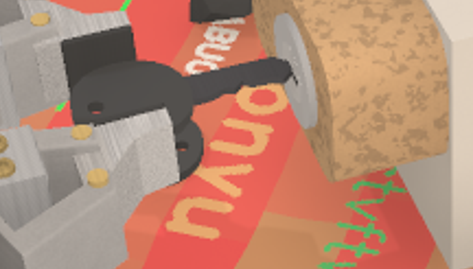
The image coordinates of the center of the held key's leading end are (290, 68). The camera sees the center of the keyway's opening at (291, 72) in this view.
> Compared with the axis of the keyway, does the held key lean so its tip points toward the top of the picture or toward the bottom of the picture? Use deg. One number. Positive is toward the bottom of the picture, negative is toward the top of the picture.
+1

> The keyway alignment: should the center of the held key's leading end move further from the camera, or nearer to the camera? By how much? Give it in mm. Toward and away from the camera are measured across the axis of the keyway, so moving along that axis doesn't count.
Hard to tell from this view: probably between 2.0 mm nearer and 10.0 mm further. I'd look again from closer, or from another side.

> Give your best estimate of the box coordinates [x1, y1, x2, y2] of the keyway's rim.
[285, 57, 297, 87]

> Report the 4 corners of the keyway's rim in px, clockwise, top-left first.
(285, 57), (297, 80), (297, 87), (286, 63)

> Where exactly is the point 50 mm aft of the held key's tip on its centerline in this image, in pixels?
(84, 114)

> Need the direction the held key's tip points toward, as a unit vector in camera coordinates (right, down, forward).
[0.93, -0.24, 0.27]

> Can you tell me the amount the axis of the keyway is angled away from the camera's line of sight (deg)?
79 degrees

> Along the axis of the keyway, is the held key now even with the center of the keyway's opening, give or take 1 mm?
yes

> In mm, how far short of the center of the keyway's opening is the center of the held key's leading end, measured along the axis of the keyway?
0.2 mm

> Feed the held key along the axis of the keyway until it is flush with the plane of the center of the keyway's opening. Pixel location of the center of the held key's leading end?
(291, 67)
